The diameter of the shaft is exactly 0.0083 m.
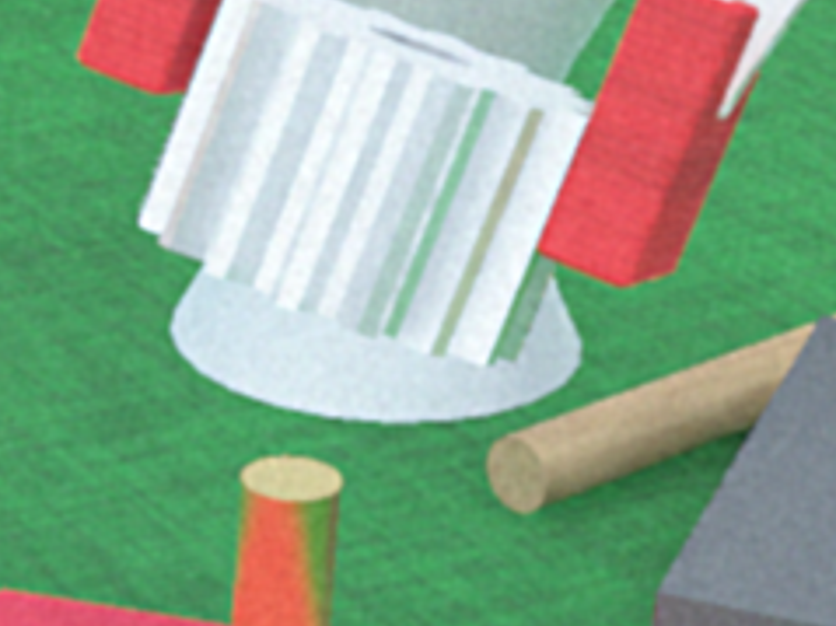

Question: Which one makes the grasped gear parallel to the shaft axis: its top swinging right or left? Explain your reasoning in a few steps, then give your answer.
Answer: Bottom at (326, 285)
20 mm back along its center line: (419, 49)
If it were straight, that would be at (342, 46)
The difference has a component of 77.8 px right
At about 13.07 px/mm, that's 77.8 / 13.07 = 6.0 mm
Its top leans asin(6.0 / 20) = 17° that way, so its bottom points left
Answer: left
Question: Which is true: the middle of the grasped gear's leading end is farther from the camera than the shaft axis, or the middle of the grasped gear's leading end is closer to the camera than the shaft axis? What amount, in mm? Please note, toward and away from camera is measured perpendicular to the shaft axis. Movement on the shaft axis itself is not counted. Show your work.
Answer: Bottom at (326, 285), shaft at (291, 478)
Gap along the axis ≈ 20.6 mm
Pushed straight on, it lands at (309, 515)
Its miss has a component of 35.6 px closer to the camera
Scale that way ≈ 5.3 px/mm
Offset = 35.6 / 5.3 = 6.7 mm
Answer: closer, 6.7 mm
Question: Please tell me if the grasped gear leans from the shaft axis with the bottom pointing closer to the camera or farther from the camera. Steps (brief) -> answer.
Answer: If it were straight, the grasped gear would be seen about 67° from end-on
It's seen about 80° from end-on
Its top leans 80 - 67 = 13° farther from the camera, so its bottom points closer to the camera
Answer: closer
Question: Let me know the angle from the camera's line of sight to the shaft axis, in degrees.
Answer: 64 degrees
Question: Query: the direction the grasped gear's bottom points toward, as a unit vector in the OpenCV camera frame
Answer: [-0.32, 0.91, 0.26]
